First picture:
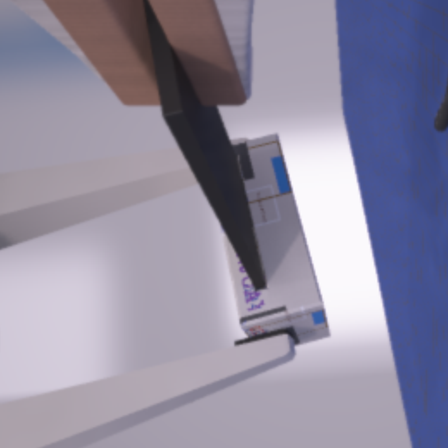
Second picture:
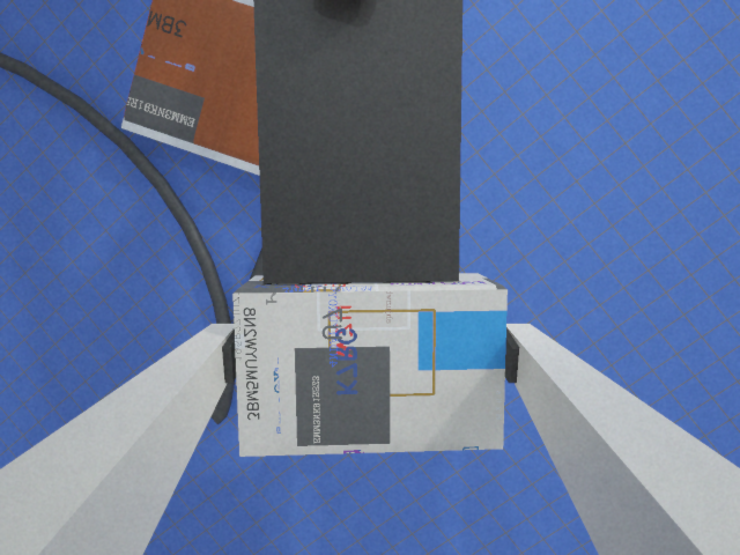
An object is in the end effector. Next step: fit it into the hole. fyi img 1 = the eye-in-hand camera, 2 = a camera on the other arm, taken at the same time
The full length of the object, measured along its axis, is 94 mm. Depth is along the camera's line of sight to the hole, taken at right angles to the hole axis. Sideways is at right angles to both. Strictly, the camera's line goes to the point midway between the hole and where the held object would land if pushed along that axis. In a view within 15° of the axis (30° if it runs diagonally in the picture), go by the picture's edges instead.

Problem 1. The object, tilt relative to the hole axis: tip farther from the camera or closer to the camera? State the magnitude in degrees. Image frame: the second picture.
0.1 degrees closer

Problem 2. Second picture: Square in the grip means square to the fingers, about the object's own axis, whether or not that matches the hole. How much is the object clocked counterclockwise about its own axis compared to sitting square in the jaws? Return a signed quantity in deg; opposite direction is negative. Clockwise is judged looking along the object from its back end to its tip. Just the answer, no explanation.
15.1
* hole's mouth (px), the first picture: (245, 219)
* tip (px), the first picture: (245, 219)
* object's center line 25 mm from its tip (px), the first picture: (229, 183)
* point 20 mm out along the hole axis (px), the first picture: (233, 191)
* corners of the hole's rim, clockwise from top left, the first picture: (226, 159), (237, 156), (267, 287), (254, 290)
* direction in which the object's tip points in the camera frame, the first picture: [0.04, 0.42, 0.91]
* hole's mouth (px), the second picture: (362, 282)
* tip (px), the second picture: (361, 282)
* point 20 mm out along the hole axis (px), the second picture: (361, 206)
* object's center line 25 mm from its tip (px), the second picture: (360, 186)
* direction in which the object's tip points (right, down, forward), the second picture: [0.01, 0.99, 0.13]
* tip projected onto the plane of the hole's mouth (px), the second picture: (361, 282)
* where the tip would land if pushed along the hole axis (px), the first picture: (245, 219)
